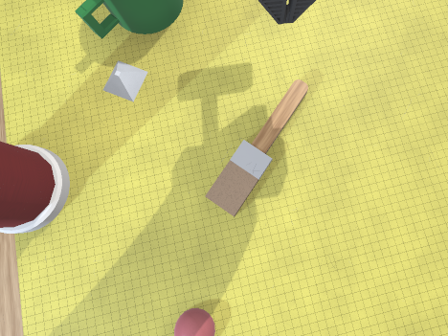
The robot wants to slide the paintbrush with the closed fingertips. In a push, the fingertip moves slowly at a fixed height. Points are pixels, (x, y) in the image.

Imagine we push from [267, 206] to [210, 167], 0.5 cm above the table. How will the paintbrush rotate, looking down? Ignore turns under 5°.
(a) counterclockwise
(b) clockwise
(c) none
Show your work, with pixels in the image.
In the image, it goes mostly left.
The center of mass is at [257, 151].
The push's line passes below the center of mass.
Pushing left, below the center of mass, turns it clockwise.
Answer: b
